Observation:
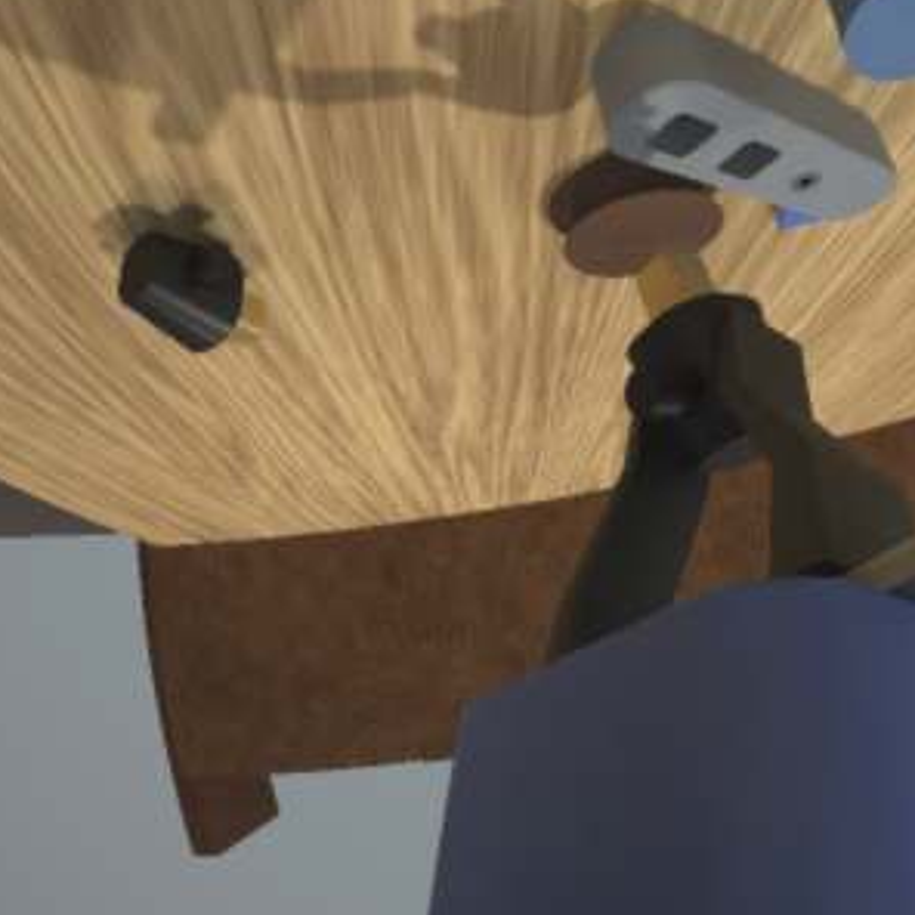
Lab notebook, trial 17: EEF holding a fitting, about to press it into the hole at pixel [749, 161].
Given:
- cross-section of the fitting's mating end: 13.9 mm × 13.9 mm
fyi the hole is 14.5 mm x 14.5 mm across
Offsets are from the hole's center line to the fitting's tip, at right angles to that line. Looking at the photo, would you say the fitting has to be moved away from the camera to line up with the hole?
Yes
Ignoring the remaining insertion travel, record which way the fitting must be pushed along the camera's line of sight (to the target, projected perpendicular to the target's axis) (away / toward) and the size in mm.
Away, 6.0 mm
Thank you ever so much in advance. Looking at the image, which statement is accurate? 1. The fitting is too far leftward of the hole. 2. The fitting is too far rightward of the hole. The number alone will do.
1
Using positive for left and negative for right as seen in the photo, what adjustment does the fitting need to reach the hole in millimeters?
-28.7 mm
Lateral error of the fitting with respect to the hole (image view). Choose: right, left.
Left
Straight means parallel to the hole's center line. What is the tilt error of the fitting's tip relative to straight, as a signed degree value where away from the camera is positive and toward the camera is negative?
+5°
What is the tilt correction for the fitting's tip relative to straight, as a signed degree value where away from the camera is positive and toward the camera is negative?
-5°
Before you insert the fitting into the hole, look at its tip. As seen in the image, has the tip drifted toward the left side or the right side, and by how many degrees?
The left side, 7 degrees
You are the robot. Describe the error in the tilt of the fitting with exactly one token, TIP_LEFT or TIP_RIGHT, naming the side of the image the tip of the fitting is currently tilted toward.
TIP_LEFT
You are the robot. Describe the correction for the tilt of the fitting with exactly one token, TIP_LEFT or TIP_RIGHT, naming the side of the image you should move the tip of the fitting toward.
TIP_RIGHT
